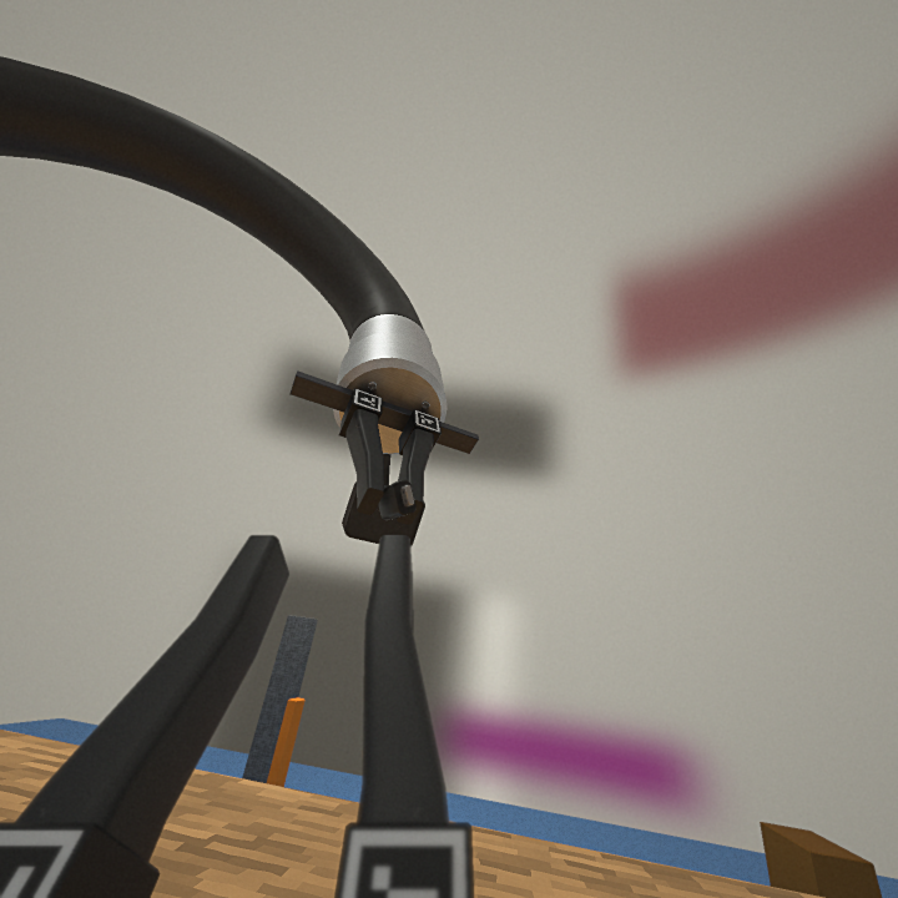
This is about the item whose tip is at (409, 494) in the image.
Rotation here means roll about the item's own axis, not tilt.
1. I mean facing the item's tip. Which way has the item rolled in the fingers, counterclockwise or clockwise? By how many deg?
27 deg counterclockwise
